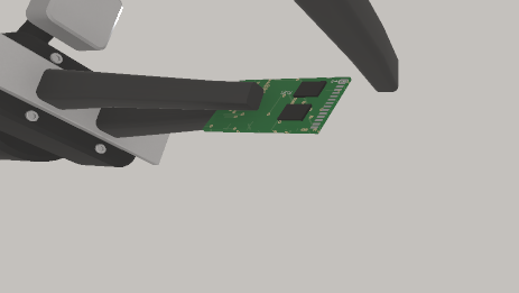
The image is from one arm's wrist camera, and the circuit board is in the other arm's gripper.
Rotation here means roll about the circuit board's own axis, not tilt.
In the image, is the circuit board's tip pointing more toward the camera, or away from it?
toward

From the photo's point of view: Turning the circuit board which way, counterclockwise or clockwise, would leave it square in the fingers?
counterclockwise
